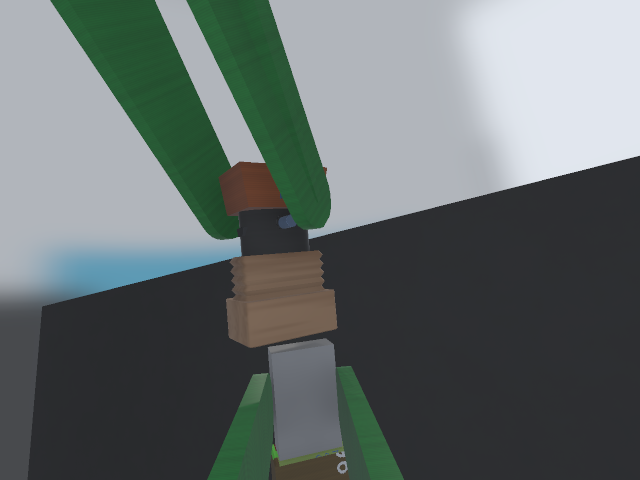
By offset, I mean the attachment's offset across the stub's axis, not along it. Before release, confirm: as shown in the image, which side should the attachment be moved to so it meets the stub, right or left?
Right
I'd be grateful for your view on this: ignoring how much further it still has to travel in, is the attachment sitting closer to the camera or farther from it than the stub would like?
farther
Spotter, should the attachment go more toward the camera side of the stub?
Yes
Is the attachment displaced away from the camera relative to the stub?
Yes
